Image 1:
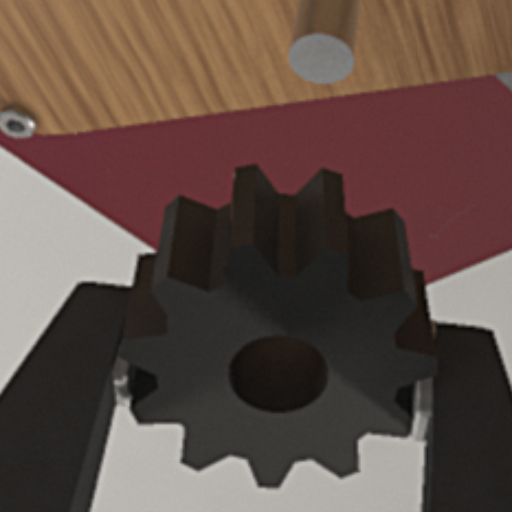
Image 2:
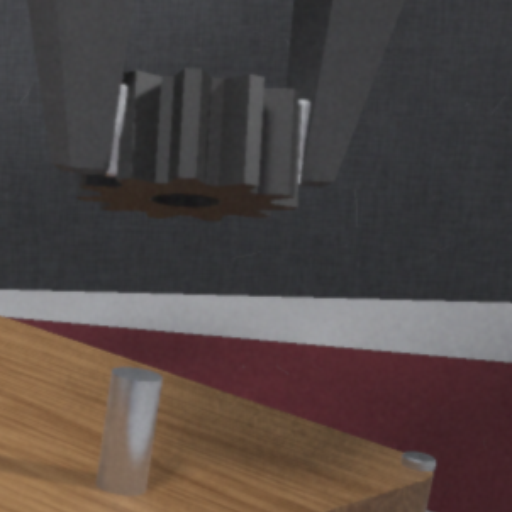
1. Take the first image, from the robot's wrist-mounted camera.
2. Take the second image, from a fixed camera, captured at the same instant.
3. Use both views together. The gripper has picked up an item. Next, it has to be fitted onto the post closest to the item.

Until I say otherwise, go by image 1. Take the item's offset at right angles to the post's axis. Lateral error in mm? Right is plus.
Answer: -0.8 mm

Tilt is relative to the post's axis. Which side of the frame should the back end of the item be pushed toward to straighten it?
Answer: Left

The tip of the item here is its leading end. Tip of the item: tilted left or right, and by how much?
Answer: Left by 5°

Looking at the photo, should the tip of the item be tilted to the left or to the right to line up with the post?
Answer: To the right.

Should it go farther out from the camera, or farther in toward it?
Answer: Farther in toward the camera, 9.3 mm.

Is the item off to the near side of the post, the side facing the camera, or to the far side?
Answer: far

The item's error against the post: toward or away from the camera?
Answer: Away

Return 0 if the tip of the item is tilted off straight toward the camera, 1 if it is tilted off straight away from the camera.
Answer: 1
